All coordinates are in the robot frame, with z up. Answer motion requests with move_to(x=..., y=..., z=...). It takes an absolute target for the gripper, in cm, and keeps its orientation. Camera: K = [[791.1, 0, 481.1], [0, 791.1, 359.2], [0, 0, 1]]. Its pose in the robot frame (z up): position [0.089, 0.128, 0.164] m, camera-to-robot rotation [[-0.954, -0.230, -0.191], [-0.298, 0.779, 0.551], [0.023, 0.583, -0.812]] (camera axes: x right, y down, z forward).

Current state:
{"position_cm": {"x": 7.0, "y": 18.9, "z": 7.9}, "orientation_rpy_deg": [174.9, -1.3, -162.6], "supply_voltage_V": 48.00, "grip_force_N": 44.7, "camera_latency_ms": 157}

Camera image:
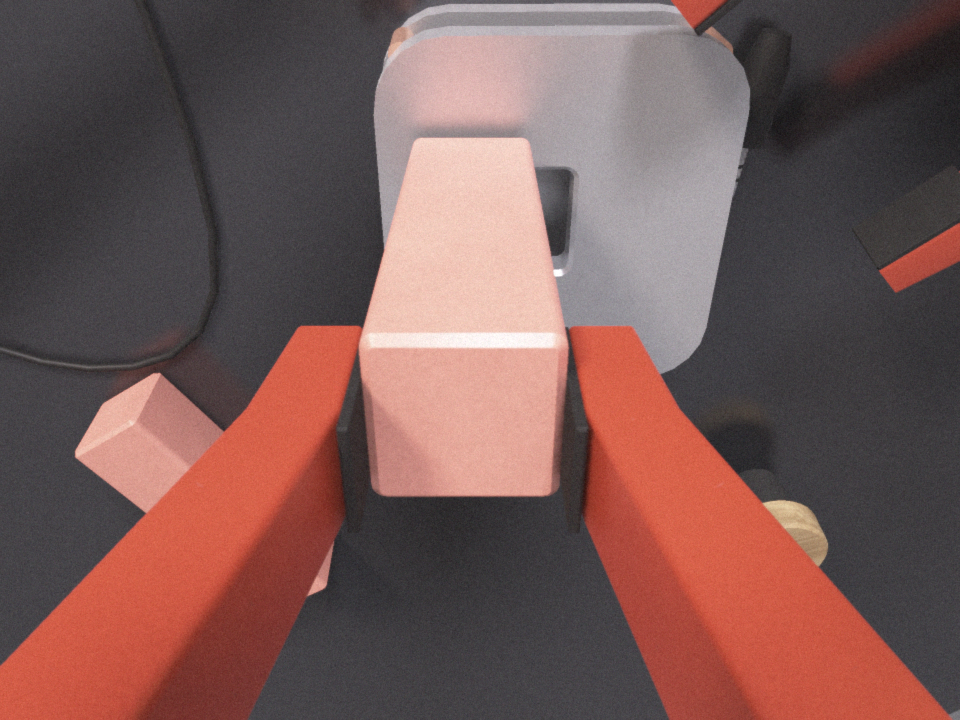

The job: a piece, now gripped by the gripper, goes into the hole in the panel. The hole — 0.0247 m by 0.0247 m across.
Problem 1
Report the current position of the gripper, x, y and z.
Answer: {"x": 7.0, "y": 18.9, "z": 7.9}
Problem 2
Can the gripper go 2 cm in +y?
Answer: move_to(x=7.0, y=20.9, z=7.9)
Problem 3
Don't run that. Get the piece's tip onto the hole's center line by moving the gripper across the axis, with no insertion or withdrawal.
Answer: move_to(x=5.8, y=19.5, z=7.9)
